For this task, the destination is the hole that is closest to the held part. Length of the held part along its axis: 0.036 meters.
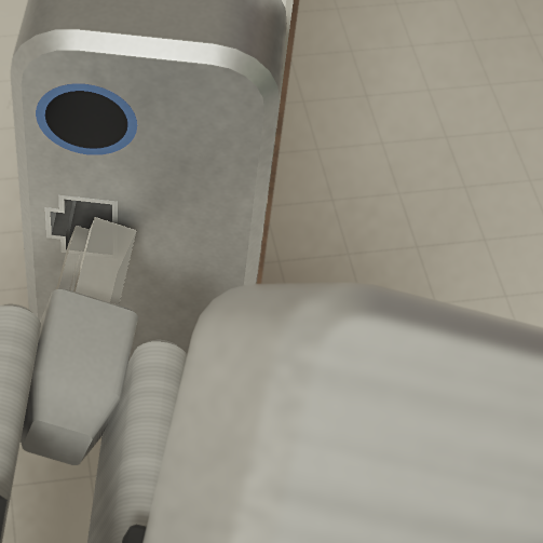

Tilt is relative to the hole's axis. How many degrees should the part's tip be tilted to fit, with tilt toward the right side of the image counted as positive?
-3°

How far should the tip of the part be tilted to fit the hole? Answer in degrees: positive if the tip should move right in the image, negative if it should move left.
-3°

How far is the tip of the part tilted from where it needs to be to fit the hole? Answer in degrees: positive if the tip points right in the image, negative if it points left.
+3°

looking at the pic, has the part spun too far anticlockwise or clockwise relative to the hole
clockwise

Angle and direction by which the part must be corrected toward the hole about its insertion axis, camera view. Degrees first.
15° counterclockwise

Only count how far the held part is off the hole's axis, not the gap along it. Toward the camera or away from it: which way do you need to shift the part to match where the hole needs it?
Toward

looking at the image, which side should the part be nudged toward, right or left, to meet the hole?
left

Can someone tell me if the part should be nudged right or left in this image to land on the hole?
It should be nudged left.
